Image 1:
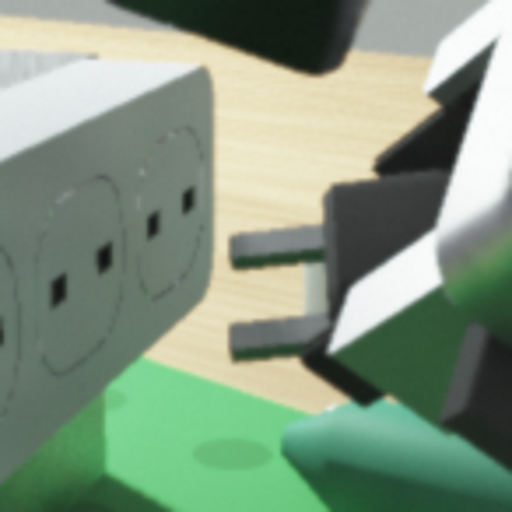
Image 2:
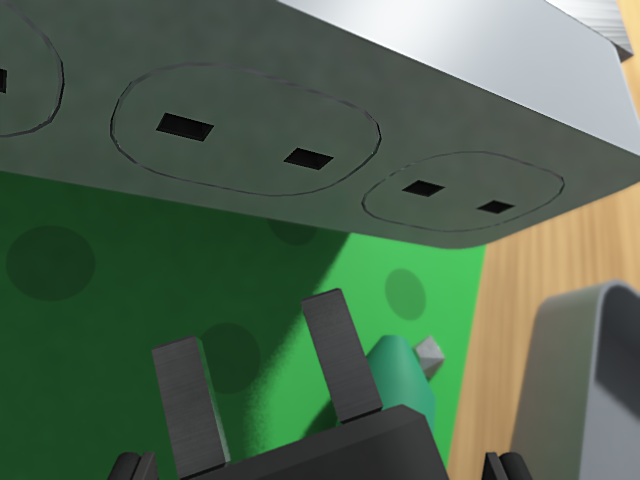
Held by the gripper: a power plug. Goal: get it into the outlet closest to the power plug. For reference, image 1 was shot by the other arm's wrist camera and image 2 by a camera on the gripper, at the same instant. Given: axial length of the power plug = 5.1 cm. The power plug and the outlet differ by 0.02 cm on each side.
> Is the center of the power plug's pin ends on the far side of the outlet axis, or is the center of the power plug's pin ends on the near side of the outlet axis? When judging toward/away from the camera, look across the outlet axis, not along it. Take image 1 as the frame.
Far side
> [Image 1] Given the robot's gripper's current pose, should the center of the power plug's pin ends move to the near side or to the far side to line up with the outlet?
Near side
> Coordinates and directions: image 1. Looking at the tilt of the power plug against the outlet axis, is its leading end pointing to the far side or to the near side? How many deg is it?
Near side, 10 degrees
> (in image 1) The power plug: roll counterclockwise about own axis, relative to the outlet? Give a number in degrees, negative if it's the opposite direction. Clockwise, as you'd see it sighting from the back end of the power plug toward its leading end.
+32
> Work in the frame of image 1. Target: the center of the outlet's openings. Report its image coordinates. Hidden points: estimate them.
(82, 274)
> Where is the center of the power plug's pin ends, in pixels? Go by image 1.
(229, 297)
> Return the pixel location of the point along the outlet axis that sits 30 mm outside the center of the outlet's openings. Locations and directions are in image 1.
(236, 289)
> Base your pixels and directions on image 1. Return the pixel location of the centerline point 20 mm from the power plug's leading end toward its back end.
(340, 285)
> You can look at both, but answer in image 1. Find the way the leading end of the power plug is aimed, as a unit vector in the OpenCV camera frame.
[-0.98, 0.11, 0.18]
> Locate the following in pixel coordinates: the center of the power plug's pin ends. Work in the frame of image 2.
(249, 318)
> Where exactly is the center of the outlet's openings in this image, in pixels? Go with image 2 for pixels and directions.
(251, 144)
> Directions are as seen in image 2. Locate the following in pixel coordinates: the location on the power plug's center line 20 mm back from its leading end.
(289, 458)
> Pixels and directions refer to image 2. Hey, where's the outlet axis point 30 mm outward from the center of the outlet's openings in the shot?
(252, 326)
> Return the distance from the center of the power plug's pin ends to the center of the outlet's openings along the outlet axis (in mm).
28.5 mm
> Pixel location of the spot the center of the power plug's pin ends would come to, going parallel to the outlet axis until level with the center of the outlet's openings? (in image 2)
(248, 150)
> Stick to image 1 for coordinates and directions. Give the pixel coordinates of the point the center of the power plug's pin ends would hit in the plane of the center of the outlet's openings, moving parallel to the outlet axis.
(83, 282)
